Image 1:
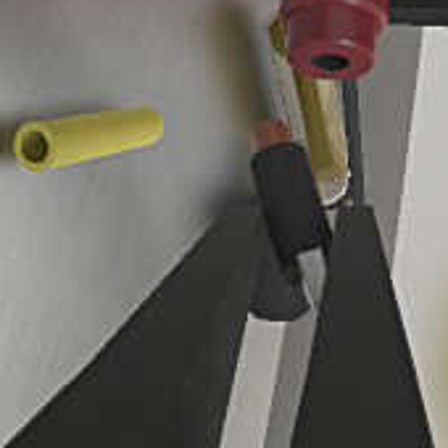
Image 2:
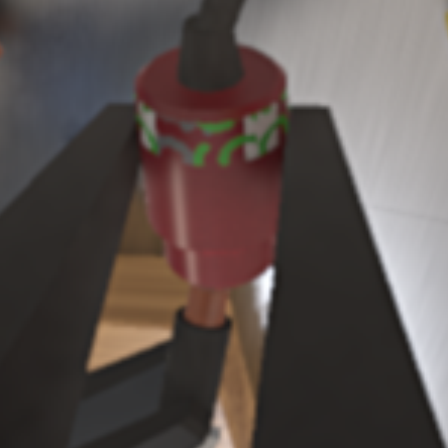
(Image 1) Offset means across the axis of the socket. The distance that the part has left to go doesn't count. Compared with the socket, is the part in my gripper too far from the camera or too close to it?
It's too close to the camera.
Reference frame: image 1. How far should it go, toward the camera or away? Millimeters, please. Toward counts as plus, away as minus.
-1.7 mm
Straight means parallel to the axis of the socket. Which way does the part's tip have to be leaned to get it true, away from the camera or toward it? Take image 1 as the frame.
Toward
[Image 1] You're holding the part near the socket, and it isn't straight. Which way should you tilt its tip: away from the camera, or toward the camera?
toward
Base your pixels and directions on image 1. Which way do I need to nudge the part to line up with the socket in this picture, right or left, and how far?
Right, 7.8 mm
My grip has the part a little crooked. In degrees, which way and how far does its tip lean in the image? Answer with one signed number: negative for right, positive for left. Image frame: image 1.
18°
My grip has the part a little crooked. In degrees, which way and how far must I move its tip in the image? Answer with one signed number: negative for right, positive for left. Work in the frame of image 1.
-18°
